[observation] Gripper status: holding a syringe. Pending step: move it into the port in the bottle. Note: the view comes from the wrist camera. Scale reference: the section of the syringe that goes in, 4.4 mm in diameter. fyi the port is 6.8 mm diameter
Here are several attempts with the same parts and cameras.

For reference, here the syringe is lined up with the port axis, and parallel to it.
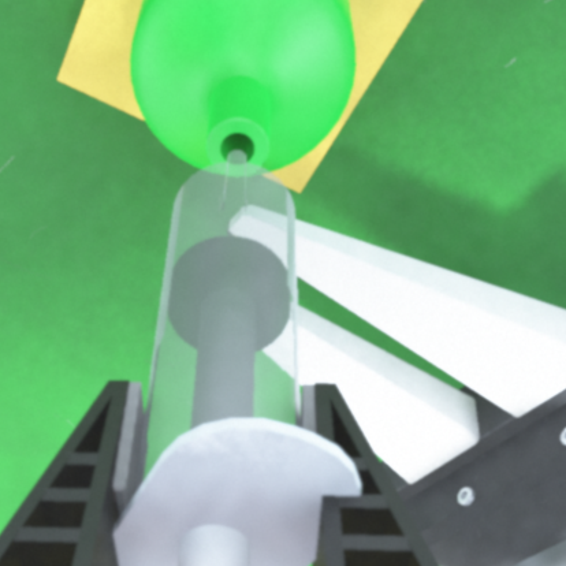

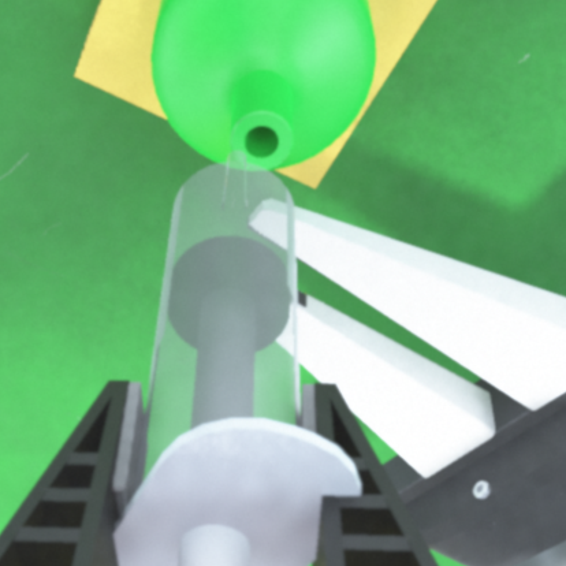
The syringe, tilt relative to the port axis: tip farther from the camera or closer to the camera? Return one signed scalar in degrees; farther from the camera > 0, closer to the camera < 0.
0
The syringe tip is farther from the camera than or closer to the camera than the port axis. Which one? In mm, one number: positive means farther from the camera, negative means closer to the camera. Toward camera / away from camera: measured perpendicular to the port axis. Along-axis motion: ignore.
0.3
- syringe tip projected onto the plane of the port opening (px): (237, 143)
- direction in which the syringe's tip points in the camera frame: [0.07, -0.74, 0.67]
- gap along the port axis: 5.9 mm
